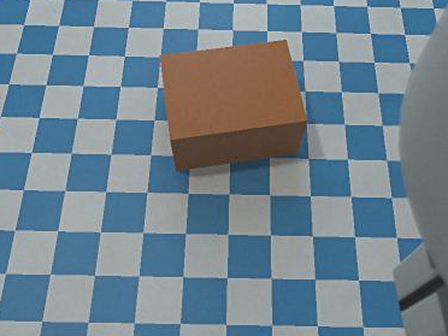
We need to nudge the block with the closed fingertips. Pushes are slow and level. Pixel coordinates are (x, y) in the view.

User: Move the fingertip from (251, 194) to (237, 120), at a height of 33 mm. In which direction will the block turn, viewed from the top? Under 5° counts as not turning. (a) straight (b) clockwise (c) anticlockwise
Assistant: a
